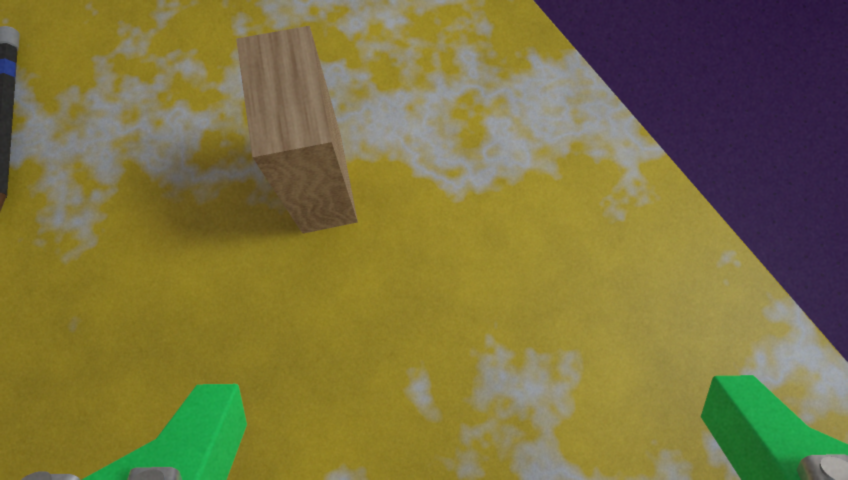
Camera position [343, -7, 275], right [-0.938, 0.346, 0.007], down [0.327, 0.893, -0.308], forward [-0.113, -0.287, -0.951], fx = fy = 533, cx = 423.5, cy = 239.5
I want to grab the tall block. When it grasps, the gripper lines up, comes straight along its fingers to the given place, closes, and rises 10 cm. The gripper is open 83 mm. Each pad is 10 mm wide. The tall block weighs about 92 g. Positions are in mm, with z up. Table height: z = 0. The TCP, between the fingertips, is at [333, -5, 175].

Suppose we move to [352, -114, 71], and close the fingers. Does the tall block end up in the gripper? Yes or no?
Yes

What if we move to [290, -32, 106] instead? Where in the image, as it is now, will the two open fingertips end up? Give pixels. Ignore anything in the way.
[418, 278] and [672, 275]

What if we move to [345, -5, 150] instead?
[224, 427] and [600, 420]

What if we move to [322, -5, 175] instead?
[302, 383] and [758, 375]
